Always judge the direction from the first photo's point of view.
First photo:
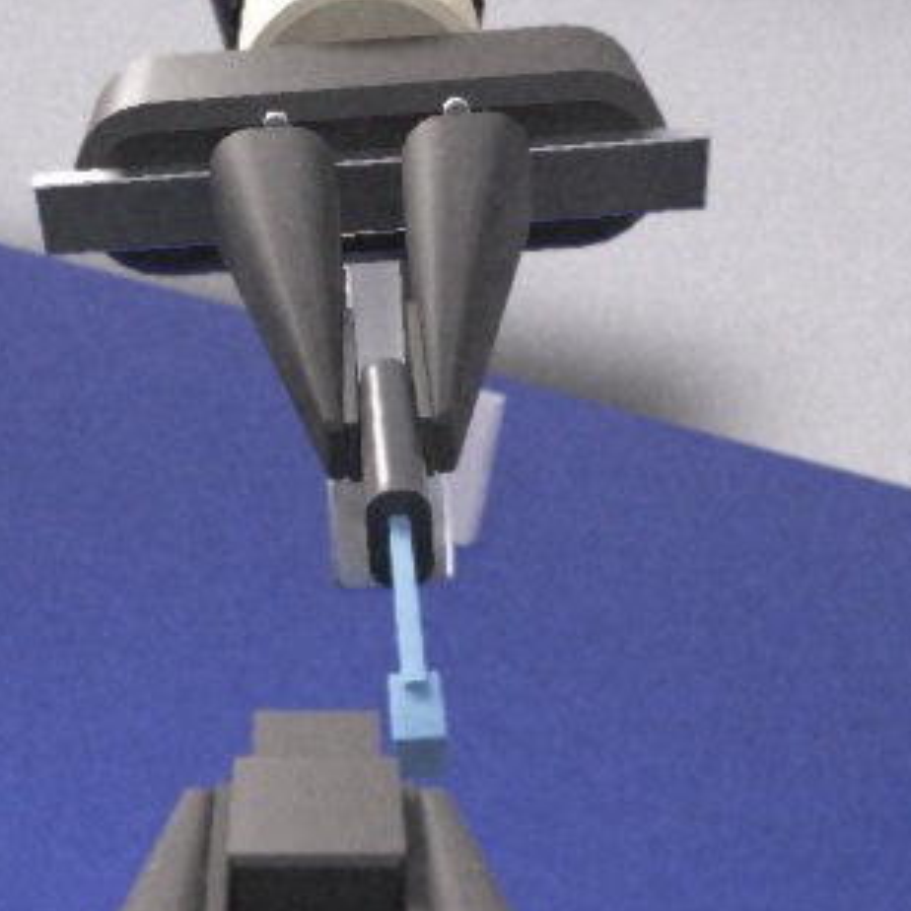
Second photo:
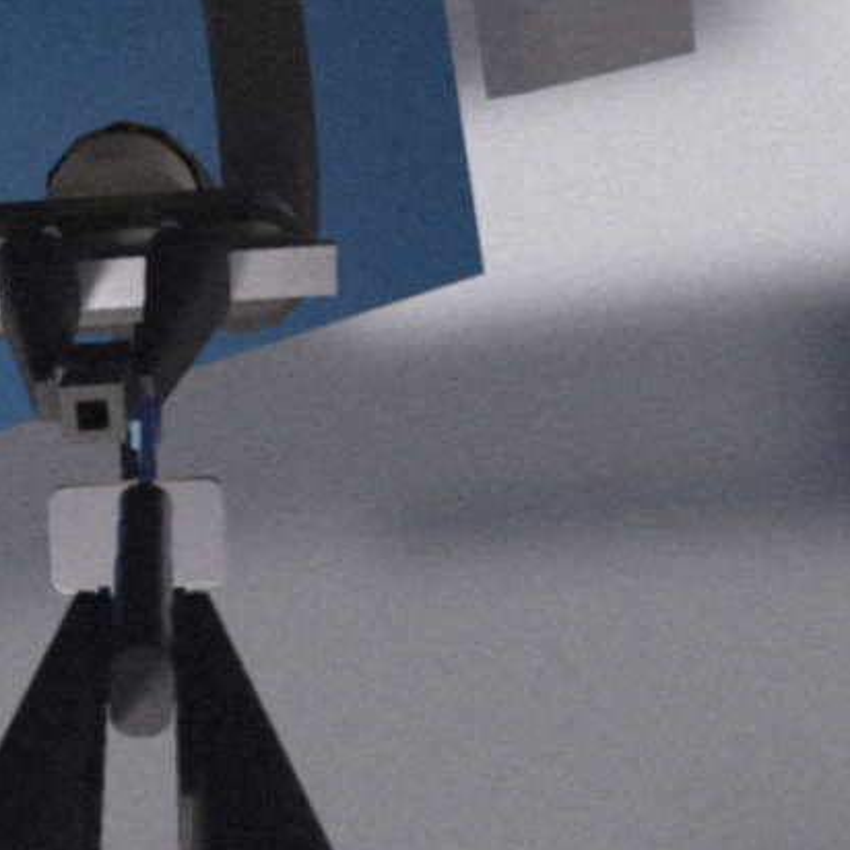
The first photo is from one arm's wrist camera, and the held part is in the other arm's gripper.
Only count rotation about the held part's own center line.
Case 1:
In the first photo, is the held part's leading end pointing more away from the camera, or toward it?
toward
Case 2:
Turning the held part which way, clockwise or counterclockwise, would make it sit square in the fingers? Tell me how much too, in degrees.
0°
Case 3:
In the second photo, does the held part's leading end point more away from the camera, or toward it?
away
